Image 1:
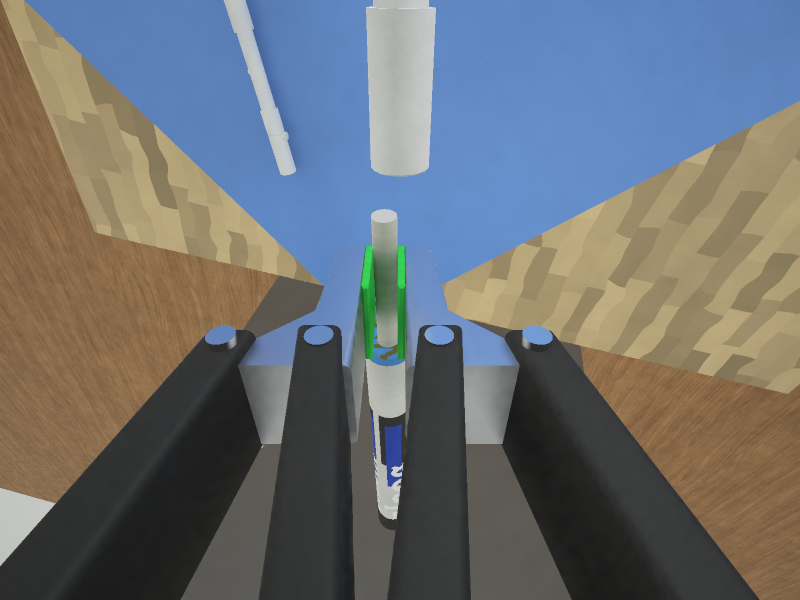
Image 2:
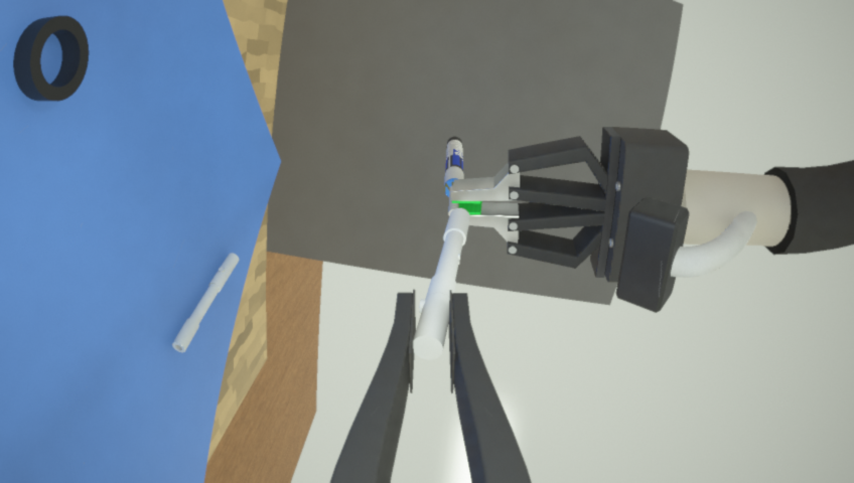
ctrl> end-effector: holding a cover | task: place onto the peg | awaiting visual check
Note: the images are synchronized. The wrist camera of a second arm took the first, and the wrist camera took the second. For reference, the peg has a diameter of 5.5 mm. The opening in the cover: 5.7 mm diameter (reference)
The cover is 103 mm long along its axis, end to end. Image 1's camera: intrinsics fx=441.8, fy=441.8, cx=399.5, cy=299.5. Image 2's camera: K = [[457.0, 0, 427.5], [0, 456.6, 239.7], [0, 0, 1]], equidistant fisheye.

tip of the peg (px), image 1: x=384, y=215
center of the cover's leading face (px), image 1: x=399, y=167
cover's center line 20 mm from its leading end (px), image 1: x=400, y=40
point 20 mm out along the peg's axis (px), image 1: x=380, y=116
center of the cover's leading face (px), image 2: x=459, y=217
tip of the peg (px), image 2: x=453, y=213
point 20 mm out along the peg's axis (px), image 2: x=453, y=230
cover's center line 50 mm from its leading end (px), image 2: x=447, y=265
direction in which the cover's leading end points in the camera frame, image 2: [0.16, -0.45, 0.88]
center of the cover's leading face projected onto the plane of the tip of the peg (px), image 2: x=459, y=208
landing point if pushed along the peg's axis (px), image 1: x=400, y=224
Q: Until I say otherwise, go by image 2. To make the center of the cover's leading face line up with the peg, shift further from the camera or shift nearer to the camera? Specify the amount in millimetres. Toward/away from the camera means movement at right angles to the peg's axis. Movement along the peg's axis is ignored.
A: further, 3 mm
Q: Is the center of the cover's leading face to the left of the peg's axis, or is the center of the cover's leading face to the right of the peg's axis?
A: right
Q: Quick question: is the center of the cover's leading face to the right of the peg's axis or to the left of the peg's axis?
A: right
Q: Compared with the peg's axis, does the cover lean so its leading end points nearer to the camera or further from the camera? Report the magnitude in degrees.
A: further, 1 degree
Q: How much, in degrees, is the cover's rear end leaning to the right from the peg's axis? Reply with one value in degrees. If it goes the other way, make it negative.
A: -6
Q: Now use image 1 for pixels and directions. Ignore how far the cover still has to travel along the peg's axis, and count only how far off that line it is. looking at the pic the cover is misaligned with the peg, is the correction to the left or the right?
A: to the left
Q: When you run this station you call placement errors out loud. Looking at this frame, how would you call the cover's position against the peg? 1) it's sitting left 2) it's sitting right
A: 2
